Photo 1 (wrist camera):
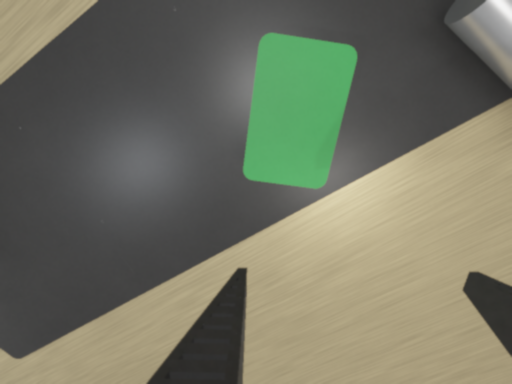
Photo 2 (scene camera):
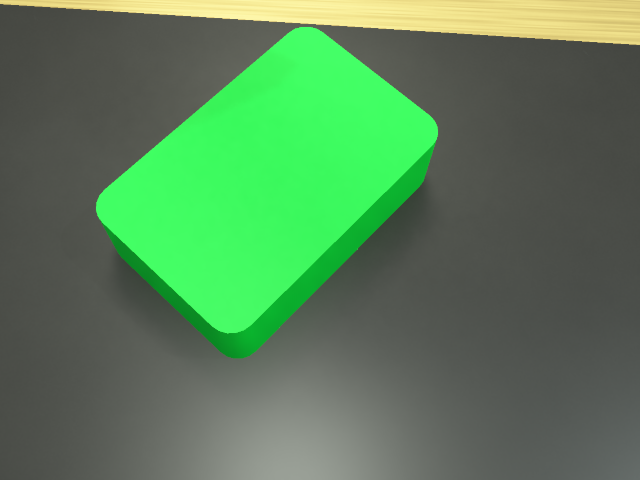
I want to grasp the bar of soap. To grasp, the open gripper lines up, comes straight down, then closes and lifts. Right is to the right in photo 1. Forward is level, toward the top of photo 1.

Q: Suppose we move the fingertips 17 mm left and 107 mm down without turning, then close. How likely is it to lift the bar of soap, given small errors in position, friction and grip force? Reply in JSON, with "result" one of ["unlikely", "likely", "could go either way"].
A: {"result": "unlikely"}

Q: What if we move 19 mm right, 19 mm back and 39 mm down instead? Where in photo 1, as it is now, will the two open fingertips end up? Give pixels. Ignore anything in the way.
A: (282, 258) and (441, 261)

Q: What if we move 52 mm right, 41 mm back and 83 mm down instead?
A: (319, 248) and (441, 250)

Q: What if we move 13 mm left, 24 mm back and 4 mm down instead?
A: (221, 313) and (418, 316)

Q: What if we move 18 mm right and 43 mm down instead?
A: (280, 227) and (443, 230)
